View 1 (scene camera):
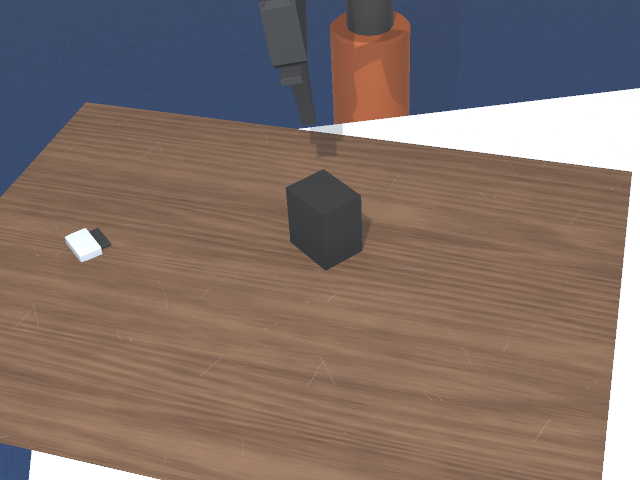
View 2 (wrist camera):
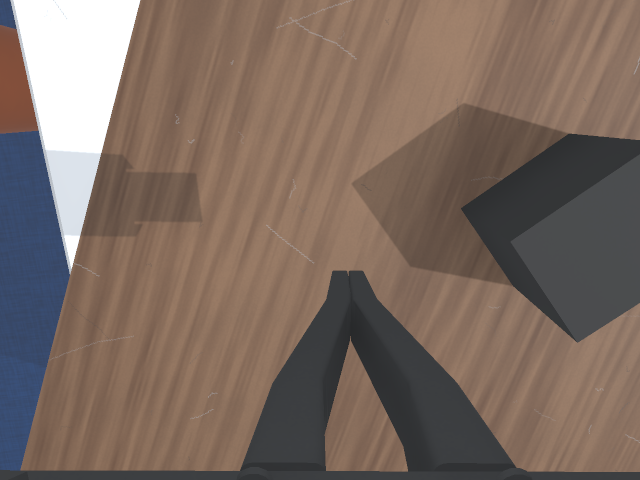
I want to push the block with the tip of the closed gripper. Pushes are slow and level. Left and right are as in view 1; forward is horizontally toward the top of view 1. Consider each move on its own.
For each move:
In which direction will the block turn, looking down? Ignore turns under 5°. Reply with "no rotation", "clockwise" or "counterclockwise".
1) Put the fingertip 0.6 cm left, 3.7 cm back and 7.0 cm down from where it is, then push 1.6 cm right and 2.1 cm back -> clockwise
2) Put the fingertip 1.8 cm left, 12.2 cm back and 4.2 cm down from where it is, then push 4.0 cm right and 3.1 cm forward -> counterclockwise
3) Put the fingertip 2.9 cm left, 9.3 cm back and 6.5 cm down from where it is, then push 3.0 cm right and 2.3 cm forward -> clockwise
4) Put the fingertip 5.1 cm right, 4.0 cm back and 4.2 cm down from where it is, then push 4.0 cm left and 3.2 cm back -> counterclockwise
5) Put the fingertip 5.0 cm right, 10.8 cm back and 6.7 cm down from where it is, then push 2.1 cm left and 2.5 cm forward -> counterclockwise
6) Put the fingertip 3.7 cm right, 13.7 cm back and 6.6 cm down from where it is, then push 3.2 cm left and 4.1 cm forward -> clockwise
